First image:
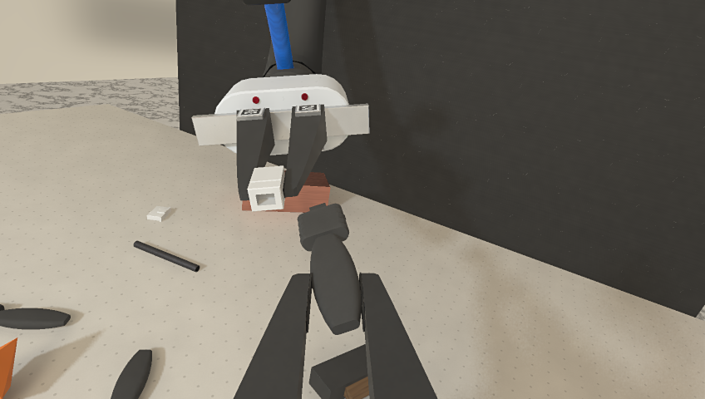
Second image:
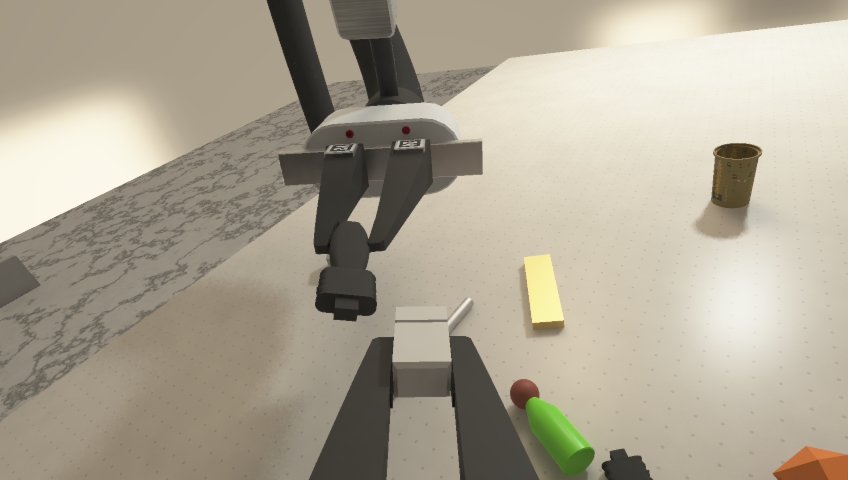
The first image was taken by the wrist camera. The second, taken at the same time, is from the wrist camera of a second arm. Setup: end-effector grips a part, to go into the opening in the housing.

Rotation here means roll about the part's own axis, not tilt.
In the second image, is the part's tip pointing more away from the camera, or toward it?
toward
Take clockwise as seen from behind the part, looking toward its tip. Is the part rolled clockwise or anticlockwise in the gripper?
anticlockwise
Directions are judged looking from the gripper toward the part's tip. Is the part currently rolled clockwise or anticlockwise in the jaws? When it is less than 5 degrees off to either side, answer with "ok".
anticlockwise
